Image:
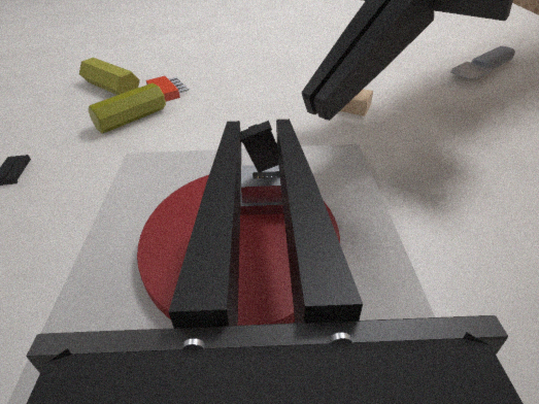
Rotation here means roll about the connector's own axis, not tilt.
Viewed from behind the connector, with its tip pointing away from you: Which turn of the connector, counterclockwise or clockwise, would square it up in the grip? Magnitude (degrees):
12 deg clockwise
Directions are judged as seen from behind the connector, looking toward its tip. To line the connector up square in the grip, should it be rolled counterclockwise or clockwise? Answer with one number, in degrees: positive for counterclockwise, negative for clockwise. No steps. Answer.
-12
